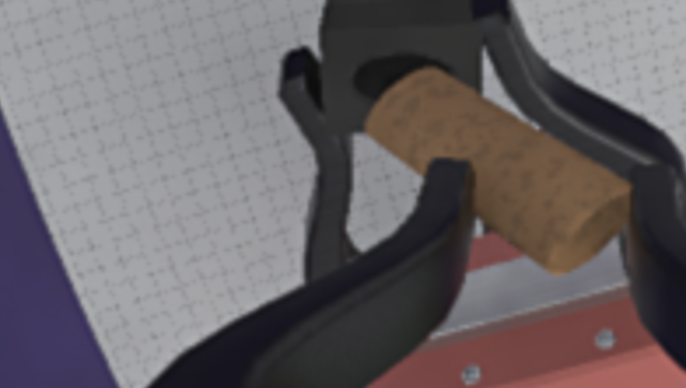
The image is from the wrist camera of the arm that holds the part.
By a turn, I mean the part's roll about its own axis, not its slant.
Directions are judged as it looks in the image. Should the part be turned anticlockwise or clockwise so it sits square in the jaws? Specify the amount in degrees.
27 degrees clockwise
